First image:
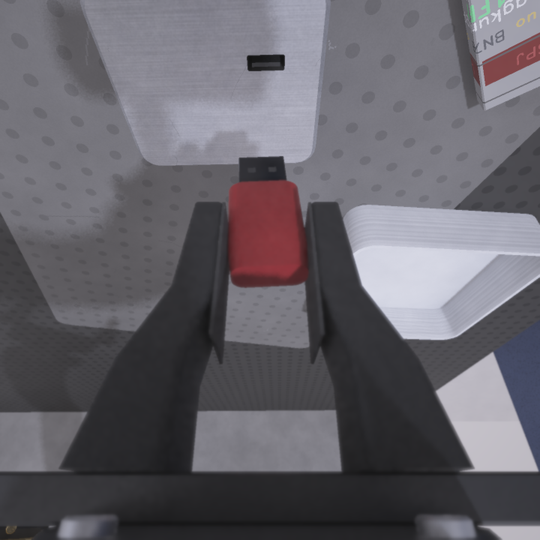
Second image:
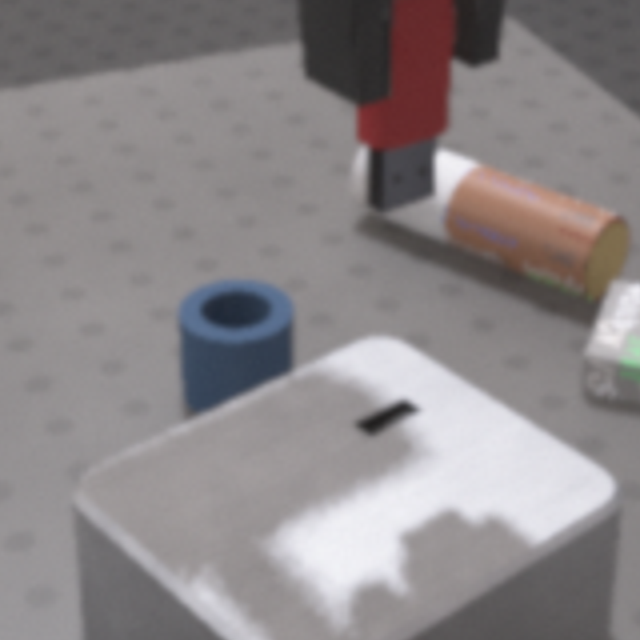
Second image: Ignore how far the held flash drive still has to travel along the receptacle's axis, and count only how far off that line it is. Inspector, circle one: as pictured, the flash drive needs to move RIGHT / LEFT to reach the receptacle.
Left
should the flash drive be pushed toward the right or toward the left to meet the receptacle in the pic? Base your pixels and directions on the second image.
toward the left
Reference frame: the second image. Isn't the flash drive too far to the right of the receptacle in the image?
Yes
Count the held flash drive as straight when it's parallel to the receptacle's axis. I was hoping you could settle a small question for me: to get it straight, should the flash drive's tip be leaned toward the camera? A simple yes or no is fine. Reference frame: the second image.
No
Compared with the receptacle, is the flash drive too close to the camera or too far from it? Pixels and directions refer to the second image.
Too close
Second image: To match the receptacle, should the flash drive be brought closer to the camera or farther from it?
Farther
